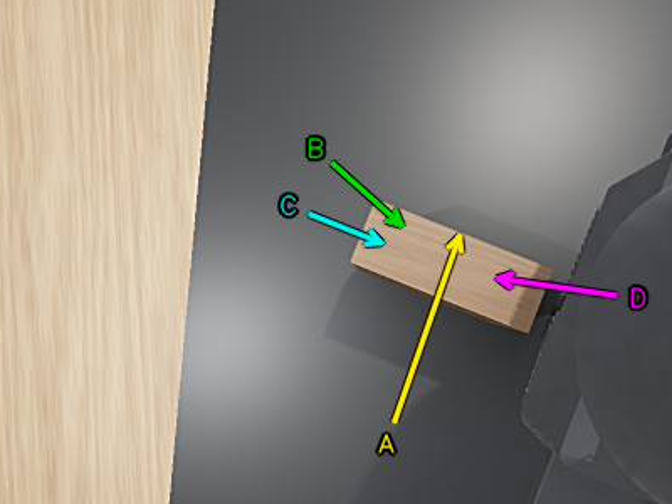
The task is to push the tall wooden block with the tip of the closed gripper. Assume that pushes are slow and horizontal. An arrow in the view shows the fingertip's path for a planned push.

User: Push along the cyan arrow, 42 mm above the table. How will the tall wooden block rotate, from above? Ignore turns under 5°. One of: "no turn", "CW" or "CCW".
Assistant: no turn
